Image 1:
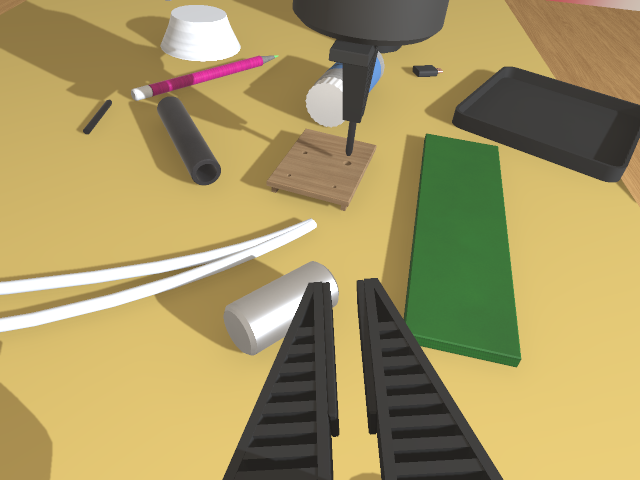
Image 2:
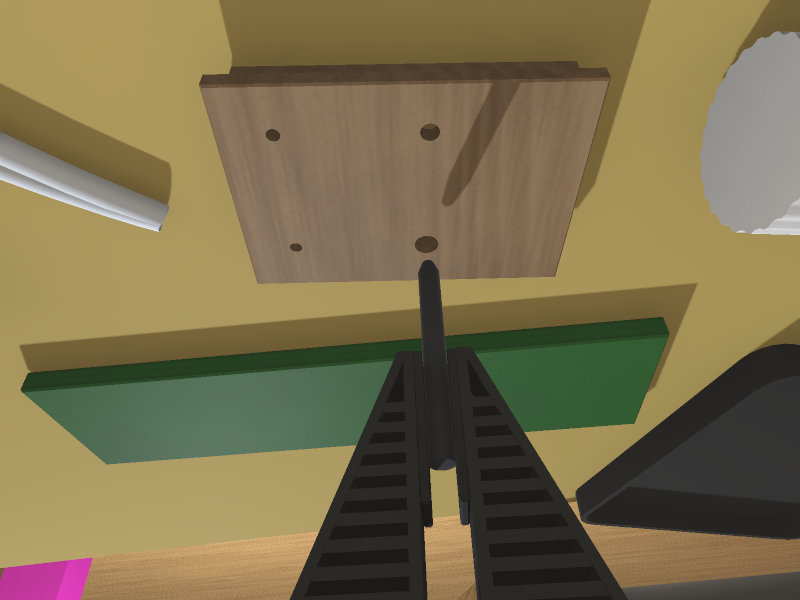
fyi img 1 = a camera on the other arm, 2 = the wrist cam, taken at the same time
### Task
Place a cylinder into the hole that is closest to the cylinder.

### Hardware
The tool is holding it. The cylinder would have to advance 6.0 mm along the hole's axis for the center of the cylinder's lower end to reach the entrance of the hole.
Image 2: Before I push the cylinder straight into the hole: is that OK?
Yes. It's lined up and straight, so guide it straight in.
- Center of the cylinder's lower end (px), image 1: x=348, y=155
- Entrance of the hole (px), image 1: x=347, y=163
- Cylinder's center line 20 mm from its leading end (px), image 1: x=352, y=126
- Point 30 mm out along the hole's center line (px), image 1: x=353, y=120
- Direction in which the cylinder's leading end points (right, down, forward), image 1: [-0.08, 0.76, 0.65]
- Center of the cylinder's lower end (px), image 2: x=427, y=263
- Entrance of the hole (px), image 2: x=426, y=244
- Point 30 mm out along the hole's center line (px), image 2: x=434, y=355
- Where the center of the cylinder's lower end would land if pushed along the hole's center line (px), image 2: x=426, y=244
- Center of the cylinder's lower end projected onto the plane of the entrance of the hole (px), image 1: x=347, y=163
